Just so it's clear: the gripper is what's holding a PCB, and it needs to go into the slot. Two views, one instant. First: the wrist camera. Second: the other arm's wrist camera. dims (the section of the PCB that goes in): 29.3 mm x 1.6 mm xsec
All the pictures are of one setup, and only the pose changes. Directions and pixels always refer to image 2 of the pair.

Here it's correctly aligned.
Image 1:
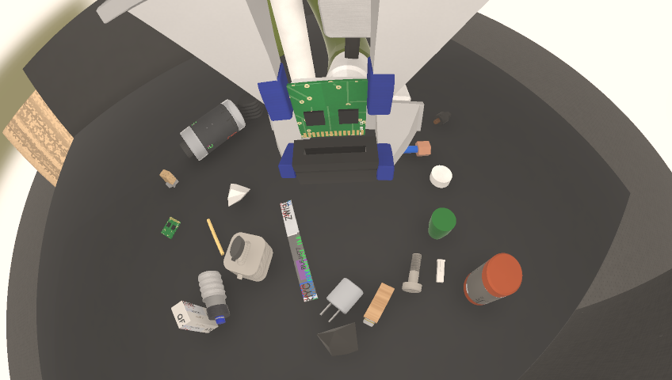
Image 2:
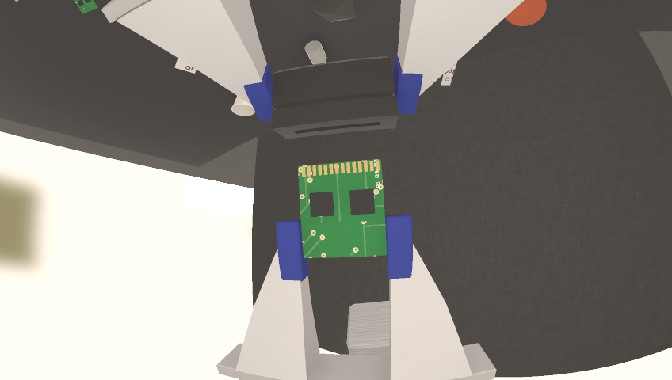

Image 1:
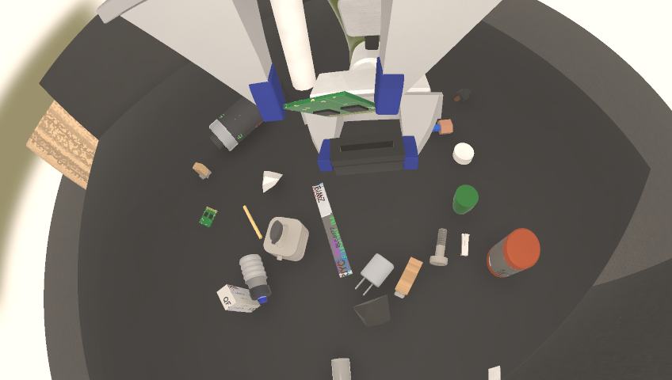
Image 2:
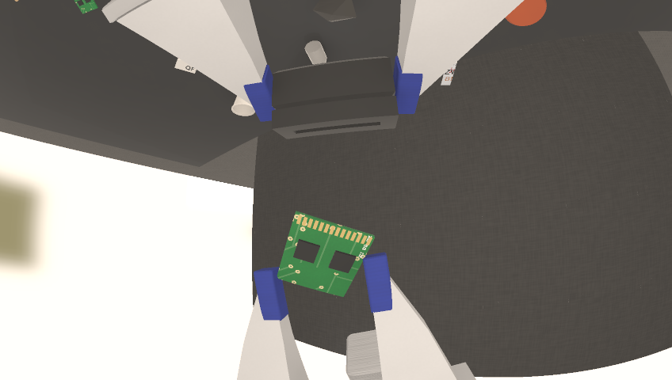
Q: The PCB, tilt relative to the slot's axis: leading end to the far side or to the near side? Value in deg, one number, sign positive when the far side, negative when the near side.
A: -27

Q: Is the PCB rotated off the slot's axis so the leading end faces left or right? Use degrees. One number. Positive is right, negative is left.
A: 22

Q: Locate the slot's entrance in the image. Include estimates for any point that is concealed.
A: [336, 127]

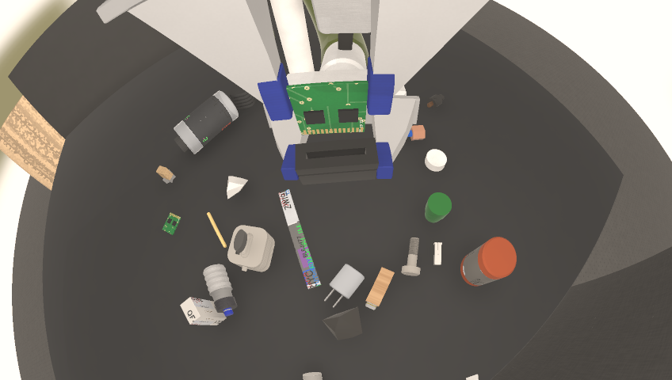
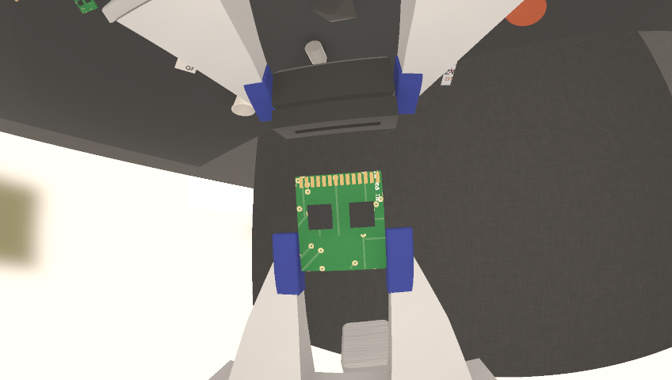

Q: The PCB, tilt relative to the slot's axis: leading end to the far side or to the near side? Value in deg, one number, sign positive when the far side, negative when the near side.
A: 0

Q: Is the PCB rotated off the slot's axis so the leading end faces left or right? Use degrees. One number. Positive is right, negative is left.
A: 0

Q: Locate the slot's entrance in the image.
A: [336, 127]

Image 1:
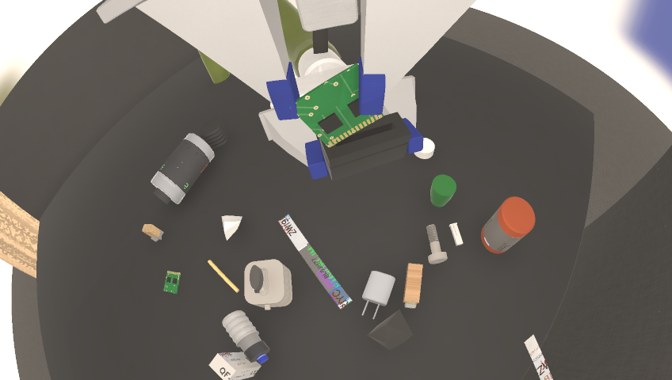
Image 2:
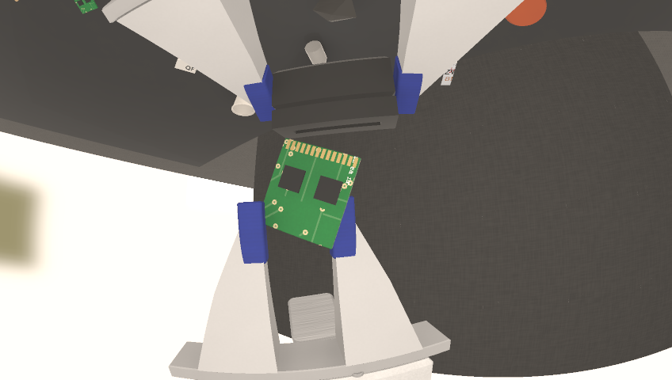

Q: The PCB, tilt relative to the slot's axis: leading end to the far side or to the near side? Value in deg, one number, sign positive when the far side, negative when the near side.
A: 1

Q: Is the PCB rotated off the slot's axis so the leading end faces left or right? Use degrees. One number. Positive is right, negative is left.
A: 21

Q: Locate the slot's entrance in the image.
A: [336, 127]

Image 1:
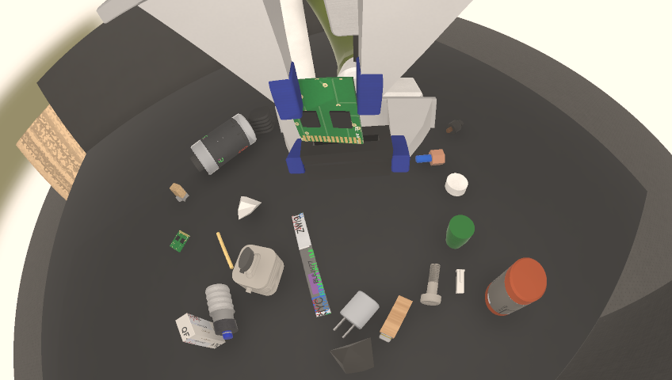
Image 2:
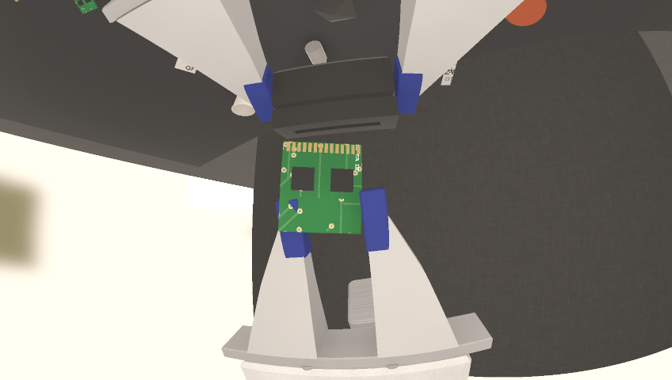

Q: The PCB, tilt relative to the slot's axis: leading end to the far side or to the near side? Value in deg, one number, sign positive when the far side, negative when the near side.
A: 5

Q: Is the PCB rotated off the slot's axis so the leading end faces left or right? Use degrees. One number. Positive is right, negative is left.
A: 5

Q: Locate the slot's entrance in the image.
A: [336, 127]

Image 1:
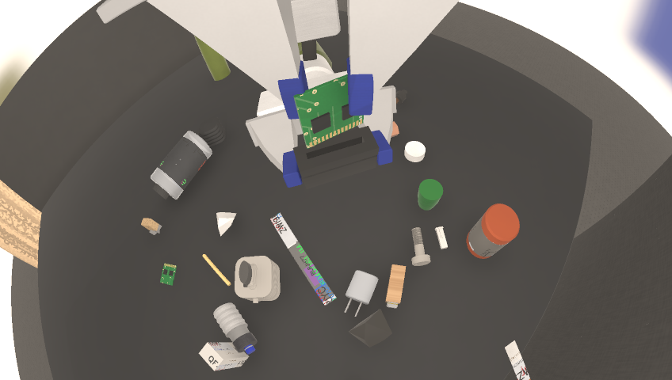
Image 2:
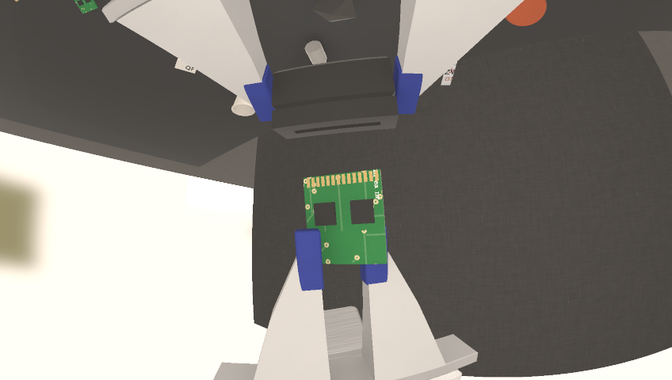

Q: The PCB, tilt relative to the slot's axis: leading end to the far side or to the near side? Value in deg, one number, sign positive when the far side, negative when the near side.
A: 0

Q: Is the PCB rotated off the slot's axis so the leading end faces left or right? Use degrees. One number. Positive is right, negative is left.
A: -1

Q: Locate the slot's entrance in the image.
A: [336, 127]
